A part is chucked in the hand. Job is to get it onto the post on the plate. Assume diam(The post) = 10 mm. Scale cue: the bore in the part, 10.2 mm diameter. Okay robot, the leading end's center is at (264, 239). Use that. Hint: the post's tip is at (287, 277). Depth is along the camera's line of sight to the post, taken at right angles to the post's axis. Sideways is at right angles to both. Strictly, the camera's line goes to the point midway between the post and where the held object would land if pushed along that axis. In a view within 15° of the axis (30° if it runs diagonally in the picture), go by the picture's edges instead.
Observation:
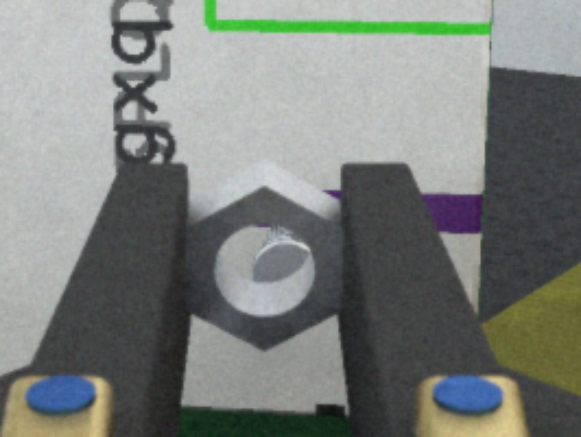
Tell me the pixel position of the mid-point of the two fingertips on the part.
(264, 245)

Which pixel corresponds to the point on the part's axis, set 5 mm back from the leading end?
(264, 257)

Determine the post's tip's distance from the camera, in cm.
16.9 cm

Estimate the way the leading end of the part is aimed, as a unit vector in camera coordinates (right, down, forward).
[0.00, -0.38, 0.93]

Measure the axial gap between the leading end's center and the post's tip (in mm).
24.9 mm

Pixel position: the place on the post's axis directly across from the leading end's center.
(259, 340)

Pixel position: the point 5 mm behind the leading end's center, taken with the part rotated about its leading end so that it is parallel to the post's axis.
(257, 251)

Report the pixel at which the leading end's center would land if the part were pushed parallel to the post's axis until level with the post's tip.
(291, 189)

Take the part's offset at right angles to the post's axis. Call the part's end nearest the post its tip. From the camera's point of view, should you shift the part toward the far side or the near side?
The far side

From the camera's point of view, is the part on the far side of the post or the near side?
The near side

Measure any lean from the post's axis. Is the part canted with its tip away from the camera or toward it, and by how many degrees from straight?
Tip toward the camera, 3°

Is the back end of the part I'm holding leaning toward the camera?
No.

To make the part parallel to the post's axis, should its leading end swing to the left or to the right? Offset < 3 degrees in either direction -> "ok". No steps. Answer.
right

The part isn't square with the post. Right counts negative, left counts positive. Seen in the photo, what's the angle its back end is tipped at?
-10°
